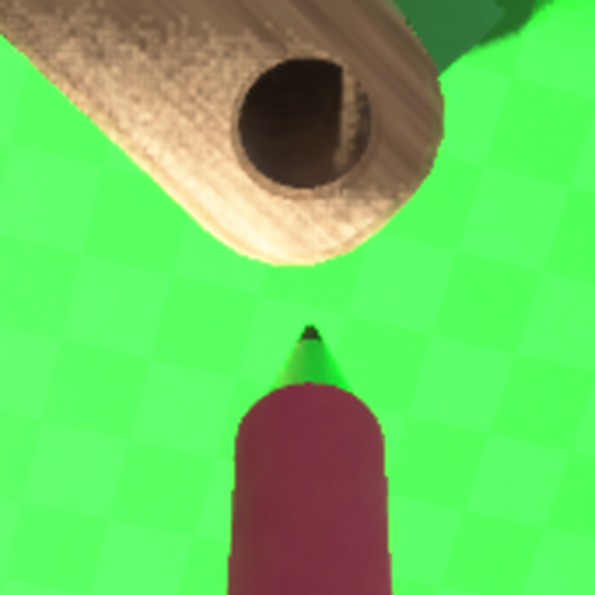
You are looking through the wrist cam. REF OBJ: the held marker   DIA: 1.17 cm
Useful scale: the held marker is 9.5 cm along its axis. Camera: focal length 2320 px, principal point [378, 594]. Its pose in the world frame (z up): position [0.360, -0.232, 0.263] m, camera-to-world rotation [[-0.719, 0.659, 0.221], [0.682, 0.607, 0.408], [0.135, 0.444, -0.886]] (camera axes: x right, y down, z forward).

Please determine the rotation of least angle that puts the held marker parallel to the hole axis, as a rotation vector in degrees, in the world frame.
[2, -11, 0]

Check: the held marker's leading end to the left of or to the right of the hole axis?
Left

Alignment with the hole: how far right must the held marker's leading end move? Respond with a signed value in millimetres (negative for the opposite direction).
5.7

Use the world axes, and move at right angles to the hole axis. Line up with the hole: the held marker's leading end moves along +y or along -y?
-y

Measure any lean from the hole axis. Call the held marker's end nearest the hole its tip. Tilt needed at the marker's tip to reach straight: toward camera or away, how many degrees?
Away, 7°

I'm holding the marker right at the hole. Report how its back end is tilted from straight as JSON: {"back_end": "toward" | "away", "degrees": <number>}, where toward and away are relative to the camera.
{"back_end": "away", "degrees": 7}

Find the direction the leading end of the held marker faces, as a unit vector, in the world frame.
[-0.19, -0.04, -0.98]

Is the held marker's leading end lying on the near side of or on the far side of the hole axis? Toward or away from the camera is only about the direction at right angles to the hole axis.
Far side

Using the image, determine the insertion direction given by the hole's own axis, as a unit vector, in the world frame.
[0.00, 0.00, -1.00]

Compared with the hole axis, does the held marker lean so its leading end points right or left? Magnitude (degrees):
9 degrees right

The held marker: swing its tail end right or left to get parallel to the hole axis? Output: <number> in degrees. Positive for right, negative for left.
9

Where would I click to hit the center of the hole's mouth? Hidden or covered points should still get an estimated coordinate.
[306, 126]

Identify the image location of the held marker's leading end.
[310, 329]

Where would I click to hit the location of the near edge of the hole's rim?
[284, 63]

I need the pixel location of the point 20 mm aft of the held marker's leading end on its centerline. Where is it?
[310, 458]

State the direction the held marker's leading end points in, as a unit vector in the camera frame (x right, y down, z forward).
[-0.02, -0.59, 0.81]

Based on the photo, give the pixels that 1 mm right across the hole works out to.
10.6

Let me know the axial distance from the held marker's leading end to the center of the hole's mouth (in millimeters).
31.1

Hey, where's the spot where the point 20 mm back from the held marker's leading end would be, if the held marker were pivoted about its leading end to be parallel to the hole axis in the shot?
[339, 420]

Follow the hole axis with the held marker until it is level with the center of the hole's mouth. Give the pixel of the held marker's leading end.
[275, 218]
